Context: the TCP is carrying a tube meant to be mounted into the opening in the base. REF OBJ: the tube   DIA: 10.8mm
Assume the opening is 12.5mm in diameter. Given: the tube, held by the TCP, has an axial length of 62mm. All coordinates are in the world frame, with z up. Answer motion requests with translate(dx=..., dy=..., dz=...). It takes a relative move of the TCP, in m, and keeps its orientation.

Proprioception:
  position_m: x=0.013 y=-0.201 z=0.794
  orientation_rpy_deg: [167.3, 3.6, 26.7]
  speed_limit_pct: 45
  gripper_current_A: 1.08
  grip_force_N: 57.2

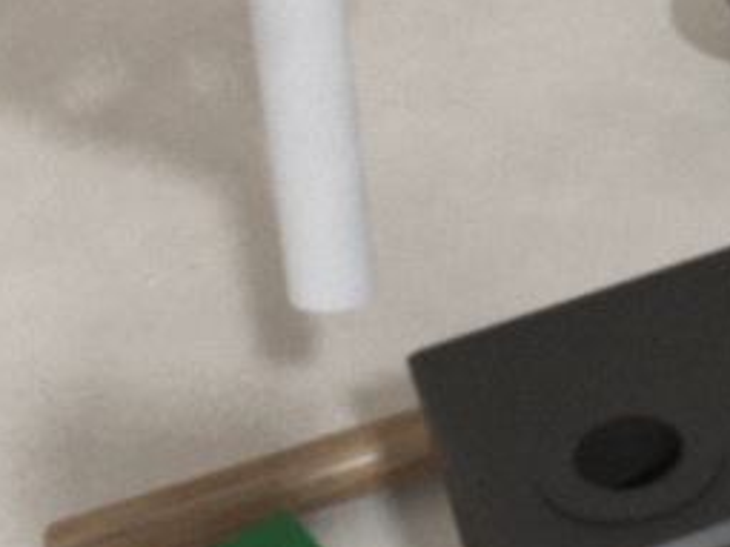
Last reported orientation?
[167.3, 3.6, 26.7]

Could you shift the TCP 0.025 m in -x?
translate(dx=-0.025, dy=0.000, dz=0.000)
